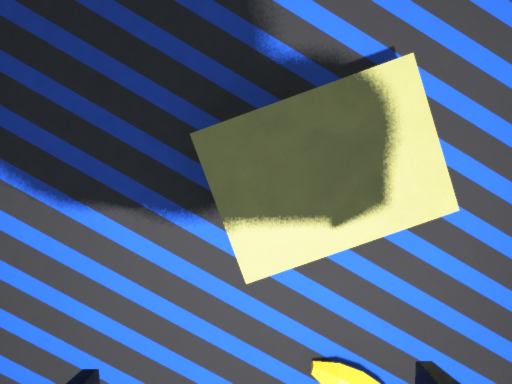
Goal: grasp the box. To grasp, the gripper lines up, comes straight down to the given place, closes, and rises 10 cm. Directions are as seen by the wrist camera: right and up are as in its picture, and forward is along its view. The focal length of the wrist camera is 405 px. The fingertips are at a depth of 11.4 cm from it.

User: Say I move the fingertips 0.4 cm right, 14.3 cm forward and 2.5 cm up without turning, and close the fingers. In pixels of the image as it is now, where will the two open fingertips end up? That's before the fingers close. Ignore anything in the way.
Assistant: (192, 235) and (332, 232)

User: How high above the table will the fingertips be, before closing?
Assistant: 1.6 cm

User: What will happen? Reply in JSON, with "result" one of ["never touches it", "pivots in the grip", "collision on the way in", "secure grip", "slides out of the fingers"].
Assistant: {"result": "collision on the way in"}

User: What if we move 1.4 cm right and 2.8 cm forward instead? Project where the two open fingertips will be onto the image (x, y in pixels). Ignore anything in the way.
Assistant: (169, 342) and (422, 336)

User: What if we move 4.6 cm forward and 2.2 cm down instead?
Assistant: (144, 382) and (369, 376)

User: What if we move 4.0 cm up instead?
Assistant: (99, 239) and (415, 232)

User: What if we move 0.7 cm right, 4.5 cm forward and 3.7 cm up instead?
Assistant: (161, 233) and (387, 228)

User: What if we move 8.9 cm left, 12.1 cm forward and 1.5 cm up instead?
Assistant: (28, 257) and (181, 253)
